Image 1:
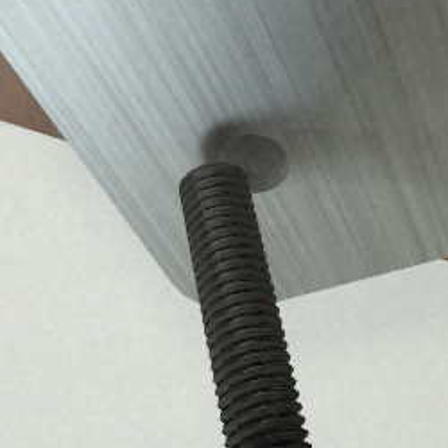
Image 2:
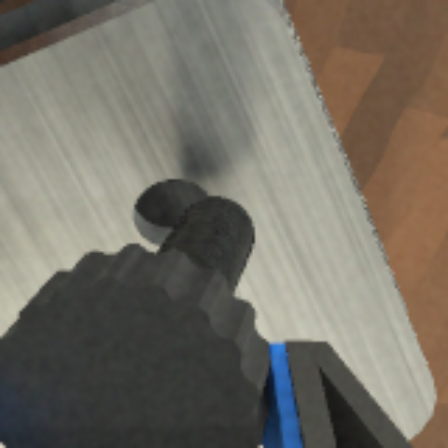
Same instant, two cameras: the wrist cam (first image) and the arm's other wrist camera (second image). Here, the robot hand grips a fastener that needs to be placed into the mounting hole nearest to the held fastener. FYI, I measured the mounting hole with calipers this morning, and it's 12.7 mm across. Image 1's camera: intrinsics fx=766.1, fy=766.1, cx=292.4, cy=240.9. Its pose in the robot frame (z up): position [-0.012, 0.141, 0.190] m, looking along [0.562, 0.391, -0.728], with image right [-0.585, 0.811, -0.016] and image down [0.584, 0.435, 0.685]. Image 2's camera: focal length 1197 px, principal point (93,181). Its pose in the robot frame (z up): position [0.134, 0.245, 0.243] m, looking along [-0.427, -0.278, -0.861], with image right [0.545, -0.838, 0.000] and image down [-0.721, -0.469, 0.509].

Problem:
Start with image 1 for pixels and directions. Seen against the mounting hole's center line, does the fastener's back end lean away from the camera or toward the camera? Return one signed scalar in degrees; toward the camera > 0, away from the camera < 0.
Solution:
-15
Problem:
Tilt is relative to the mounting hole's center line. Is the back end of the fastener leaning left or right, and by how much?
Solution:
Right, 16°
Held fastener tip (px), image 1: (212,182)
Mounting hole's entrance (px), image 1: (252,164)
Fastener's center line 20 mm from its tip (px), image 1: (234,287)
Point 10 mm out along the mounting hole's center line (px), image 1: (249,202)
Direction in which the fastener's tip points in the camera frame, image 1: [-0.22, -0.85, 0.49]
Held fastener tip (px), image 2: (217,232)
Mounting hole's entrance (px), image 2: (173,214)
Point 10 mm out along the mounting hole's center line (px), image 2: (177,250)
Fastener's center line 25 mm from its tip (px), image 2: (188,285)
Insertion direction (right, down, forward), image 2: [0.00, -0.51, 0.86]
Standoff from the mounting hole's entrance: 5.2 mm
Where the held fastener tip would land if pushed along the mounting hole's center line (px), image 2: (214,213)
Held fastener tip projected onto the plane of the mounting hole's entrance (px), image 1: (215,163)
